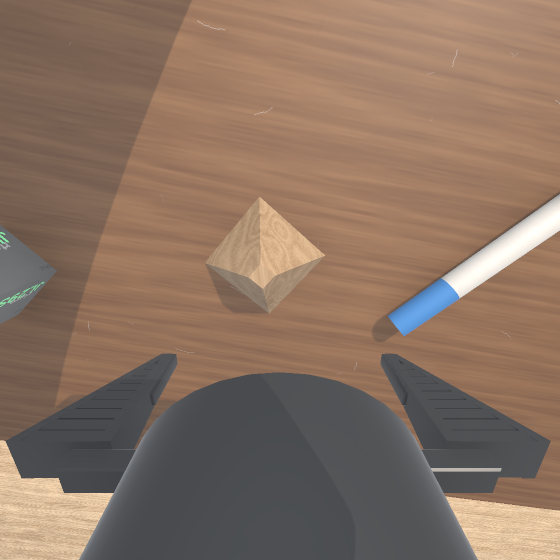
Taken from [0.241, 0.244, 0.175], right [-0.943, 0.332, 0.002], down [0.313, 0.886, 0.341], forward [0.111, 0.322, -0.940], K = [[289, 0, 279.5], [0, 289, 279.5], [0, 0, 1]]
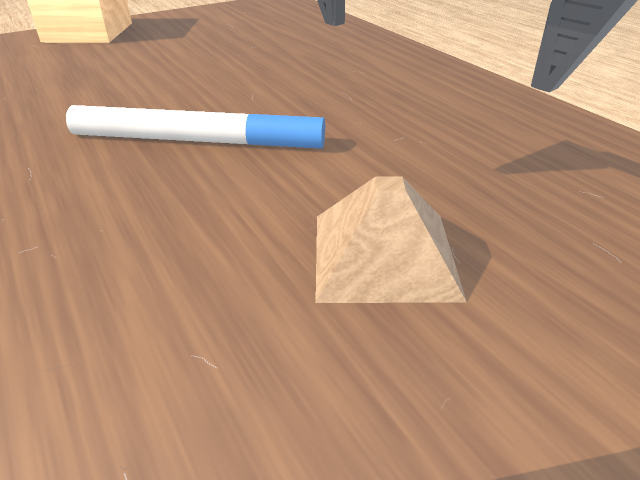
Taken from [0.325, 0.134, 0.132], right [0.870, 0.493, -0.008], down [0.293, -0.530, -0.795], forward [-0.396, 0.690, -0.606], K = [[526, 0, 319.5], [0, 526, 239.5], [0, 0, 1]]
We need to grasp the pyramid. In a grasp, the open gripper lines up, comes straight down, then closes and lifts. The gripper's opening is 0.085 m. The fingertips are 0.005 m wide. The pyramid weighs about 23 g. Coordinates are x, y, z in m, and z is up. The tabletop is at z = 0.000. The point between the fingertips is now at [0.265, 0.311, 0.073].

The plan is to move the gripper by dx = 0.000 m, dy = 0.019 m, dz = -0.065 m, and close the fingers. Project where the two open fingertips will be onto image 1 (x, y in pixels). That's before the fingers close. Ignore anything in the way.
[223, 322] and [354, 322]

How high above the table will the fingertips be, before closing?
0.008 m

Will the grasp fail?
Yes.

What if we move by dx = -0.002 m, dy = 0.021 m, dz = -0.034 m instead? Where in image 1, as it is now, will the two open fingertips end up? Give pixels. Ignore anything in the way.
[217, 351] and [372, 351]

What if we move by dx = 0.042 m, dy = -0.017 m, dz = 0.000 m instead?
[68, 354] and [273, 354]

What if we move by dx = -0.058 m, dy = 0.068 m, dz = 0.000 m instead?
[353, 439] and [533, 439]

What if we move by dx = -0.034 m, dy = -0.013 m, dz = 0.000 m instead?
[240, 306] and [458, 307]

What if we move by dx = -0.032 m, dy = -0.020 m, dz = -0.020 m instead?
[237, 274] and [426, 275]

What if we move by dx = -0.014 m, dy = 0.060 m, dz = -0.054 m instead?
[265, 376] and [394, 377]

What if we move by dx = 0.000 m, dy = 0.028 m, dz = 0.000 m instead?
[204, 408] and [394, 408]
